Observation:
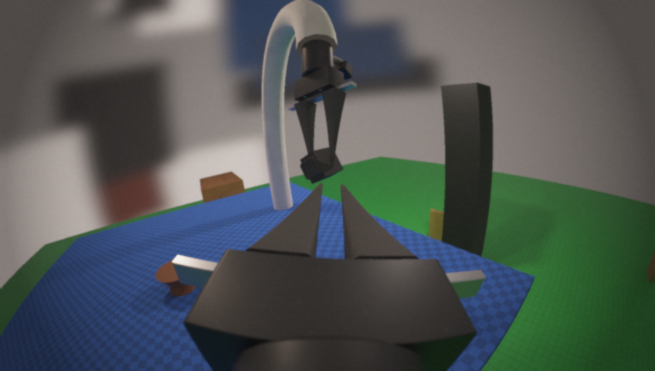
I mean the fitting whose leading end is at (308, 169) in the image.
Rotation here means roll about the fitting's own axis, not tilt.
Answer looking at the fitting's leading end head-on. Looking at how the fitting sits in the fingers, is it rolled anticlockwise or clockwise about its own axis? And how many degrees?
18° anticlockwise
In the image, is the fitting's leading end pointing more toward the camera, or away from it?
Toward
